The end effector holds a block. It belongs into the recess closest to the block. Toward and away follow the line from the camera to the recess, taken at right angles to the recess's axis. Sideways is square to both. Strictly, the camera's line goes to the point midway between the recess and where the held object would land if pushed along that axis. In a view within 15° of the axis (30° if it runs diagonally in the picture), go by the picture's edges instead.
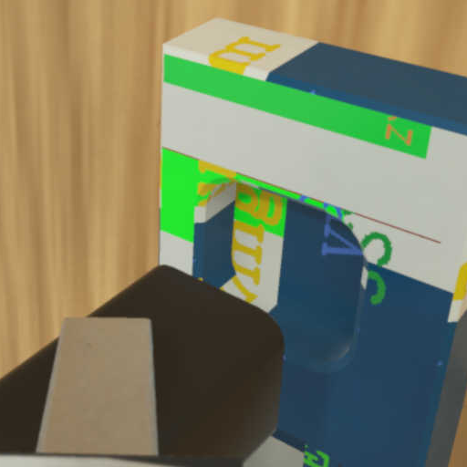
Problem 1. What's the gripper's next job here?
Tilt the block's rear end 3° toward the camera, pivoting on its tip. Move the block 2.5 mm up in the image and 3.5 mm away from the camera. Then slide it straight in.

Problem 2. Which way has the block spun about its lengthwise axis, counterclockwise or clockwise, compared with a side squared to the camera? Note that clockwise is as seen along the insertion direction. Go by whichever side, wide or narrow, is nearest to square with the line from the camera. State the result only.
Counterclockwise

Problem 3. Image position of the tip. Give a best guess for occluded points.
(213, 349)

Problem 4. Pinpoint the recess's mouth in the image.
(272, 276)

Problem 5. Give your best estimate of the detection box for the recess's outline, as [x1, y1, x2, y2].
[196, 173, 365, 379]

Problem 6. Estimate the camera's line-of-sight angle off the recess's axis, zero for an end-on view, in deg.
43

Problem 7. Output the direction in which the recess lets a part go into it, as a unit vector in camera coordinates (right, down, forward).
[0.64, -0.40, 0.66]

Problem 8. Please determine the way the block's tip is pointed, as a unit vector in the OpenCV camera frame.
[0.67, -0.40, 0.62]

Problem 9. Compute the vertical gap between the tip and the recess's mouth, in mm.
27.1

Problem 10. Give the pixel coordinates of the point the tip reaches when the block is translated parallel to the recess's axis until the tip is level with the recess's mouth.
(291, 276)

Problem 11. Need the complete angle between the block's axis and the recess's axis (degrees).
3
